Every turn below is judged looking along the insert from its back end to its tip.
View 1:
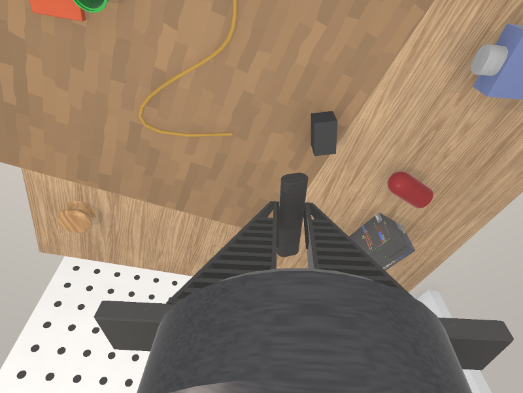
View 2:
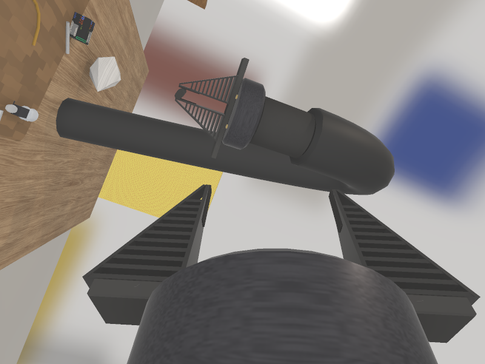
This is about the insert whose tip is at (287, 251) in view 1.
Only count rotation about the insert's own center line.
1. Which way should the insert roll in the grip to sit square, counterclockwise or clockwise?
clockwise
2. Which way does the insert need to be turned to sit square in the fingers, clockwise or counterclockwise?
clockwise
